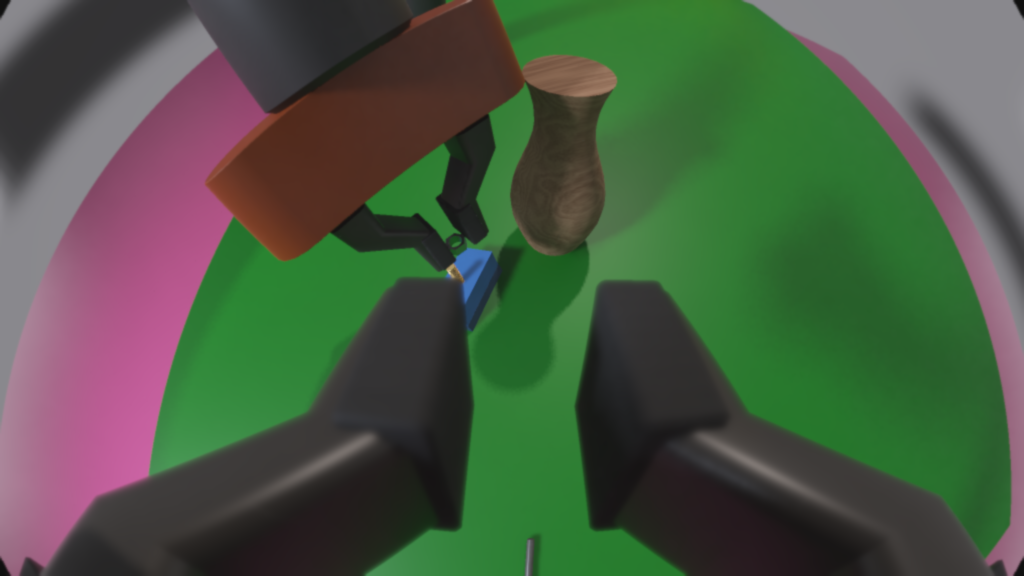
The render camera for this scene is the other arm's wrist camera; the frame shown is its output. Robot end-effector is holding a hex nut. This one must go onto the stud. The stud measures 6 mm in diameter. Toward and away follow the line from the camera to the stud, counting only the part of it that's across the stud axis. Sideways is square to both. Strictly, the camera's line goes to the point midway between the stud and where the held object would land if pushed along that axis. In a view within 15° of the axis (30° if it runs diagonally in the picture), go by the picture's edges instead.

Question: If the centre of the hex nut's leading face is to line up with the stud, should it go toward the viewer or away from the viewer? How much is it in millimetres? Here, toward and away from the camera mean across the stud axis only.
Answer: 23.4 mm away

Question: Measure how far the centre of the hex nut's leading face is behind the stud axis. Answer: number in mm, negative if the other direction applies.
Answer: -23.4

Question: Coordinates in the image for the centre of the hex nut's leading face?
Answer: (457,247)

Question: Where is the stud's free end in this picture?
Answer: (450,266)

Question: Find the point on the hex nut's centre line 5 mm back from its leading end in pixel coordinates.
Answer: (454,241)

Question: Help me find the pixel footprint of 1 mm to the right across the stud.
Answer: 1.7

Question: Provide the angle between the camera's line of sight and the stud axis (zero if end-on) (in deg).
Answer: 45.8

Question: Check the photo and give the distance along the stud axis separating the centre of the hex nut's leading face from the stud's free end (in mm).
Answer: 31.2

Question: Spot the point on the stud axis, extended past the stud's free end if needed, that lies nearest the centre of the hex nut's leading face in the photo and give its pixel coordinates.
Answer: (427,232)

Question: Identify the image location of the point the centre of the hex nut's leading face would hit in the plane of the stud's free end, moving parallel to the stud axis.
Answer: (478,282)

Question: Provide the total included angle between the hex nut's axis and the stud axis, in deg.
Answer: 7.6
